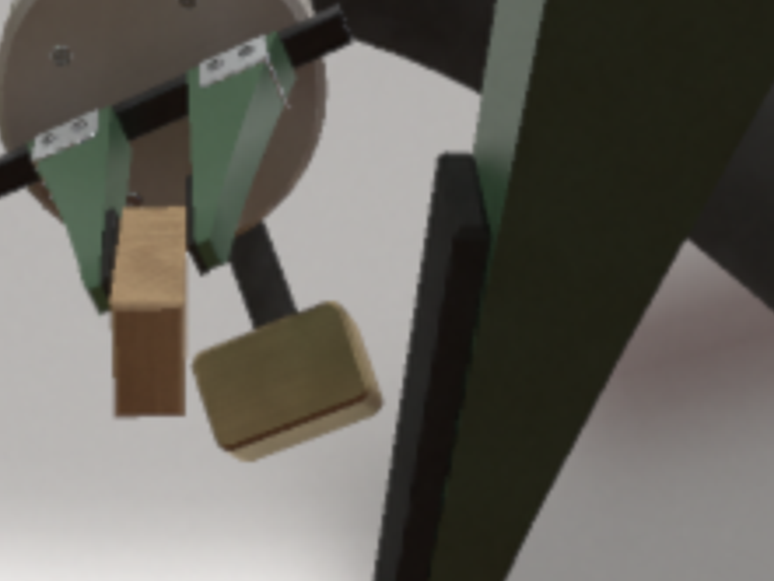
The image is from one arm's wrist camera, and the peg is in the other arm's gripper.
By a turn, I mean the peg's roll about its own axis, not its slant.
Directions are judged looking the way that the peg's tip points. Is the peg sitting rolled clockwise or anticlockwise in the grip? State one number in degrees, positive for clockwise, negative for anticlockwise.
-23

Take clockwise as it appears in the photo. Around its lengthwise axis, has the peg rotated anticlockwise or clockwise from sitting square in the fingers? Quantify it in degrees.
clockwise, 23 deg

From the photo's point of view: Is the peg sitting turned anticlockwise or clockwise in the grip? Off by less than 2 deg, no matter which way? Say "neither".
clockwise

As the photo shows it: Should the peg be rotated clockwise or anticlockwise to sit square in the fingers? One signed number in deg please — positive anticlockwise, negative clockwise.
23
